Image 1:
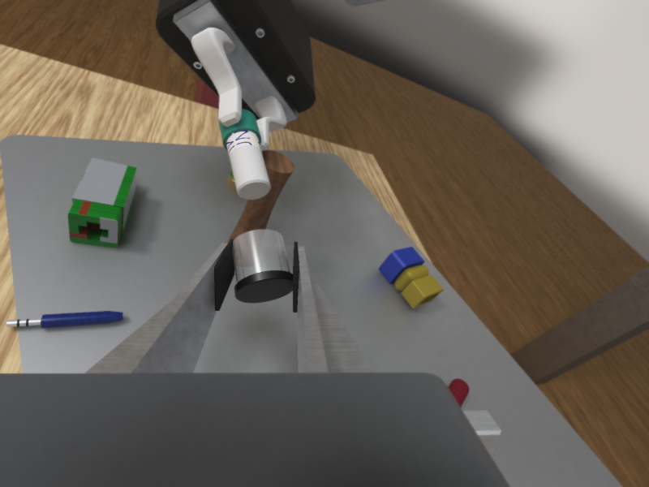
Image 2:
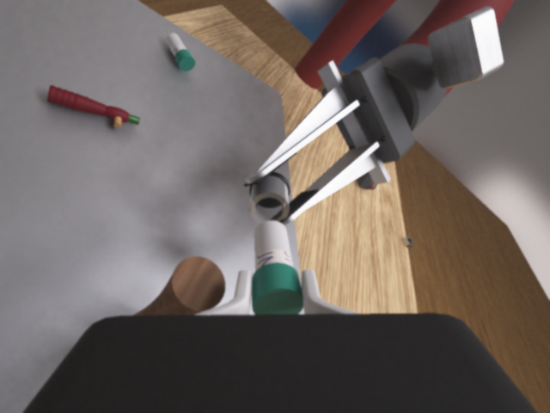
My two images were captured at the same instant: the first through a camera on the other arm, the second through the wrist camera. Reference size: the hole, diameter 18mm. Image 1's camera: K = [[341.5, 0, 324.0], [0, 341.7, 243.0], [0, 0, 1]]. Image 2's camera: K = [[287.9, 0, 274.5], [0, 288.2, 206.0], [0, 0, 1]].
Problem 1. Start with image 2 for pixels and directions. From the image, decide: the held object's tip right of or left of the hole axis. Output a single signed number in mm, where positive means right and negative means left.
1
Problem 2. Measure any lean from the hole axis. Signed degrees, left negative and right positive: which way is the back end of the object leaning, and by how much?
+5°
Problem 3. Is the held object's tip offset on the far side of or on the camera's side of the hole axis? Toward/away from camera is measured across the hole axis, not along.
camera's side
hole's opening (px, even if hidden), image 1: (257, 242)
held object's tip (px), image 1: (254, 191)
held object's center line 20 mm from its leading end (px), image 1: (247, 160)
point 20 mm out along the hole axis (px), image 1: (251, 209)
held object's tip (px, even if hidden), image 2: (270, 232)
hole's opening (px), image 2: (269, 209)
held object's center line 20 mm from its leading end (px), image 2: (273, 259)
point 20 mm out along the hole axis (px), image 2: (268, 229)
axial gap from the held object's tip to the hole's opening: 28 mm
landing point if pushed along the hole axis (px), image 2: (270, 203)
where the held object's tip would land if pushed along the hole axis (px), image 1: (263, 238)
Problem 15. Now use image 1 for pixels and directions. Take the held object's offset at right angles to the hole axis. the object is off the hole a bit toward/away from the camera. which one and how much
toward, 3 mm
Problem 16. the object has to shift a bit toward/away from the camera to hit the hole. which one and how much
away, 3 mm
